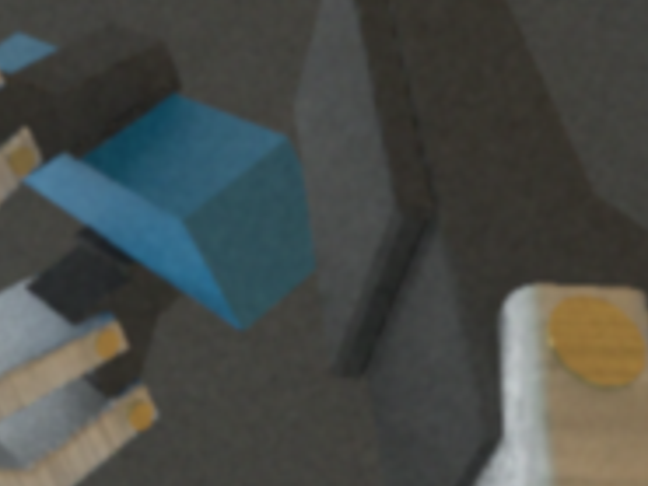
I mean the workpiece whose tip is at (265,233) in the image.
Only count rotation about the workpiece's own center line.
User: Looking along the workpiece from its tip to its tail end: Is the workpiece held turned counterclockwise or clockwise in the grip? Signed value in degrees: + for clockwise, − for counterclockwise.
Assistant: -4
